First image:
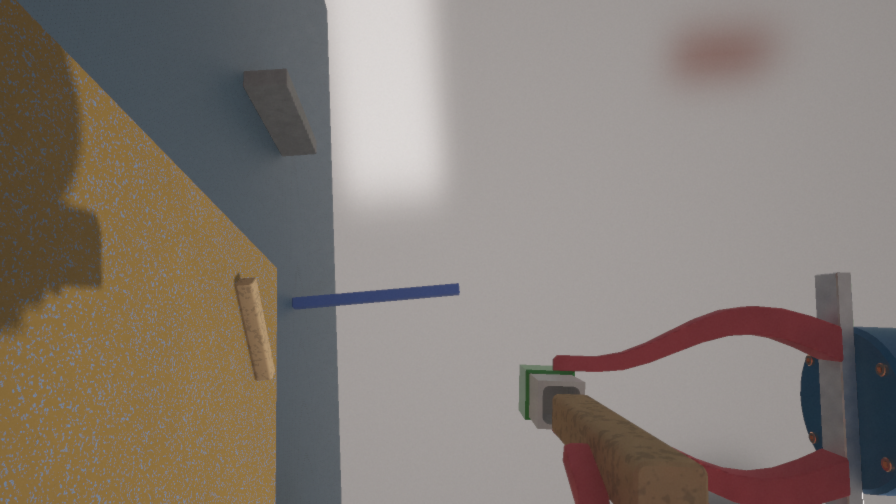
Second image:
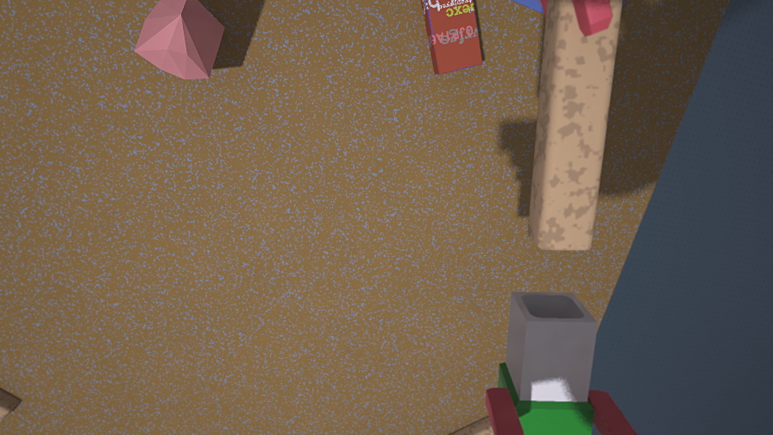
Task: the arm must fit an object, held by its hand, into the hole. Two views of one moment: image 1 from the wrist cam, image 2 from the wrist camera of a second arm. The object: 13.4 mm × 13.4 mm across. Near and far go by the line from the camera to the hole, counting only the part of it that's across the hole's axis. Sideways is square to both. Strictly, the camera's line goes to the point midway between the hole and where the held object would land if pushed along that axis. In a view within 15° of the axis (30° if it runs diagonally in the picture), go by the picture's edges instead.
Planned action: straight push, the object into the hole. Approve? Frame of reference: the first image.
Yes. It's lined up and straight, so slide it straight in.
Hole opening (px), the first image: (561, 405)
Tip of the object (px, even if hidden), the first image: (571, 414)
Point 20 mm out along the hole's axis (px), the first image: (573, 415)
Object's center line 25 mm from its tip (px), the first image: (590, 430)
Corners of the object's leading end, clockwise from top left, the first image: (554, 395), (589, 396), (589, 433), (553, 432)
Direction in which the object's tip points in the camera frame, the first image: [0.01, 0.12, 0.99]
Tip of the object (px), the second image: (557, 242)
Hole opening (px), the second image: (551, 305)
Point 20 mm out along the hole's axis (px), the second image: (558, 234)
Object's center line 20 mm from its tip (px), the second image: (566, 165)
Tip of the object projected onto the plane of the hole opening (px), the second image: (551, 305)
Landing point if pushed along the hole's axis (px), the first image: (561, 405)
